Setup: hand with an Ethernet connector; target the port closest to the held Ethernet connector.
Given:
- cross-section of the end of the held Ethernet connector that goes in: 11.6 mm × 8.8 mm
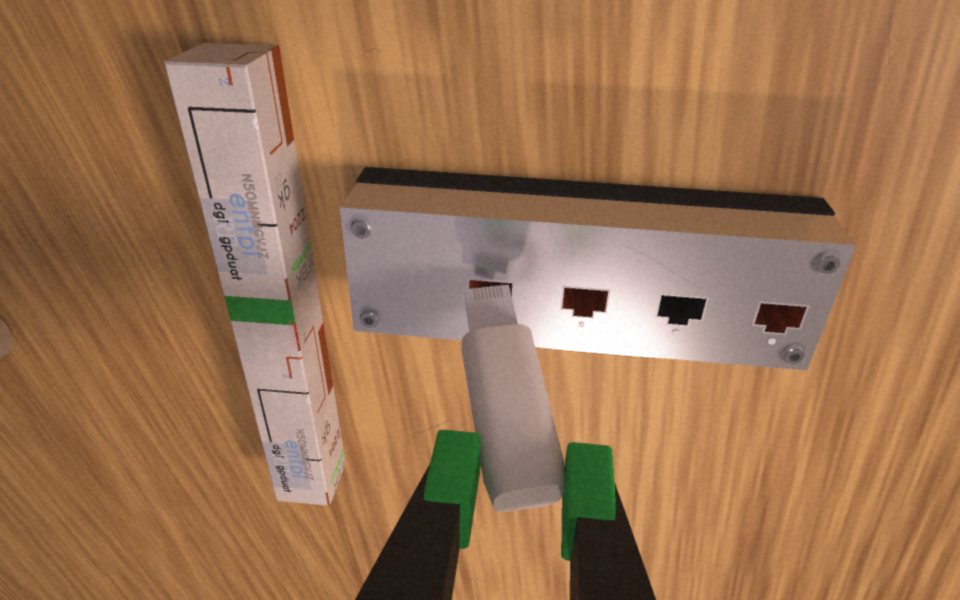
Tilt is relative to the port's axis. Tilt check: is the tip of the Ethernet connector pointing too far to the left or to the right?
left

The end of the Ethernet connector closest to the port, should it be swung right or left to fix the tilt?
It should be swung right.

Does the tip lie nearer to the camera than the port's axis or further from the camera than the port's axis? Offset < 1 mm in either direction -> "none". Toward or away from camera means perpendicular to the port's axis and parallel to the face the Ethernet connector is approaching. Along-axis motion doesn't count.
Nearer

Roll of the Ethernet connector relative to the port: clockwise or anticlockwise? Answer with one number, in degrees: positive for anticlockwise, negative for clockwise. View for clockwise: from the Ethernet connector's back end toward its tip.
0

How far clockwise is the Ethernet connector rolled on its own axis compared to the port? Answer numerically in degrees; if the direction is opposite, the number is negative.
0

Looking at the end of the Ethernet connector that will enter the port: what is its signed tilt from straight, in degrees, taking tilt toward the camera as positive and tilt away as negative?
17°

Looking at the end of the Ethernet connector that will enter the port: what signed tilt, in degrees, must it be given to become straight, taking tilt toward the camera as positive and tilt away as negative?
-17°

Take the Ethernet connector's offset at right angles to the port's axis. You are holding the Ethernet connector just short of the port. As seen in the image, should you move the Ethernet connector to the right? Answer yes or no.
Yes

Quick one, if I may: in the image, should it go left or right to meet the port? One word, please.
right
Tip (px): (486, 294)
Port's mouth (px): (490, 292)
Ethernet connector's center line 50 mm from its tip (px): (523, 471)
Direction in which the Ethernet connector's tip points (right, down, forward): [-0.16, -0.79, 0.59]
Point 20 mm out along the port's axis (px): (482, 334)
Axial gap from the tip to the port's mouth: 7.7 mm
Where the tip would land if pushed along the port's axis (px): (489, 279)
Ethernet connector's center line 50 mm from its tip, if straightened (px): (459, 427)
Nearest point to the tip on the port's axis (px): (487, 307)
